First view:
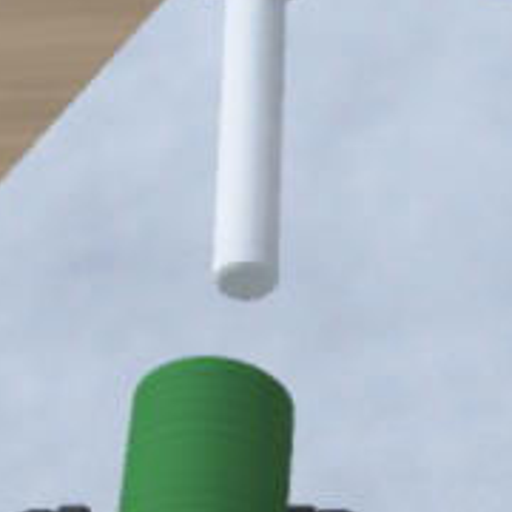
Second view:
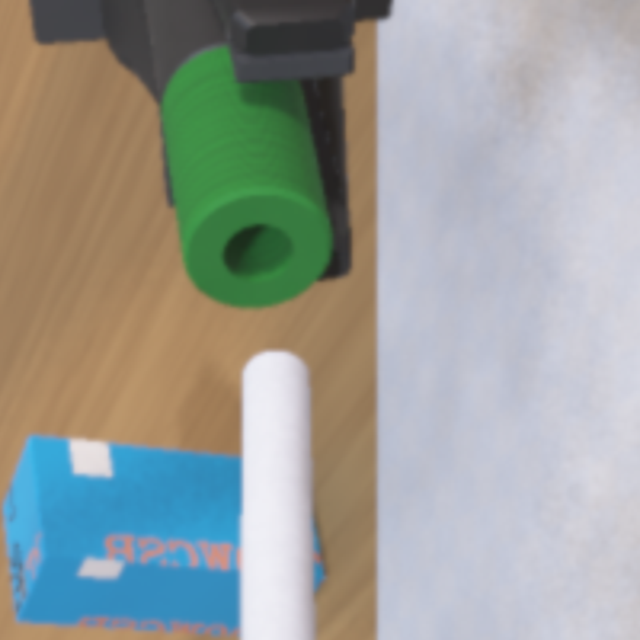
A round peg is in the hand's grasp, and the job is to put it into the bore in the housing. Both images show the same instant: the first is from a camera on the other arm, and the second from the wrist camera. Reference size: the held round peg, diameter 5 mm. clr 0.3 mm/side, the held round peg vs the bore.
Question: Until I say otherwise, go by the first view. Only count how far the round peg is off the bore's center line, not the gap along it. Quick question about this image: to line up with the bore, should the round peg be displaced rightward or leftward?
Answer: It should be displaced leftward.

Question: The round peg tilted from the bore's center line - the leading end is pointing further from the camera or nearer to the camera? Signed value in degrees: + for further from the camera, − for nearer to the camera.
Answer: 6.8

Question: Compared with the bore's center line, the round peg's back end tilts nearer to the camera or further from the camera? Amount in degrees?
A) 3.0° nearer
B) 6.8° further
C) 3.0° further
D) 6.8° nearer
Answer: D

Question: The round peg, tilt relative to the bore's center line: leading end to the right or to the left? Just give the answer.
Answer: Right

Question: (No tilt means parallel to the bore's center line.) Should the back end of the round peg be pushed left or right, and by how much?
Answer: Right, 2.5°

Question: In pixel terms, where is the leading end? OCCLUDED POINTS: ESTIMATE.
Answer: x=245, y=285

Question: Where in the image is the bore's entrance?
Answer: x=214, y=404

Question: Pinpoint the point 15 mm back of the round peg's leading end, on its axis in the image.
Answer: x=251, y=129

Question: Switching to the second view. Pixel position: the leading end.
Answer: x=276, y=373

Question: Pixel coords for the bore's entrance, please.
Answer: x=258, y=253

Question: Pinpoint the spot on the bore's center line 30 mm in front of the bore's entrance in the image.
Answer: x=309, y=542

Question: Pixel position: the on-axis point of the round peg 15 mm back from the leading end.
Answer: x=277, y=517

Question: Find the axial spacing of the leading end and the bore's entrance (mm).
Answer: 11.7

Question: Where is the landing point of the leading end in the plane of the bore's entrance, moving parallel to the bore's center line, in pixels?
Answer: x=257, y=268

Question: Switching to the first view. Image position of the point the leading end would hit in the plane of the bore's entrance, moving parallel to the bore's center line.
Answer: x=234, y=405
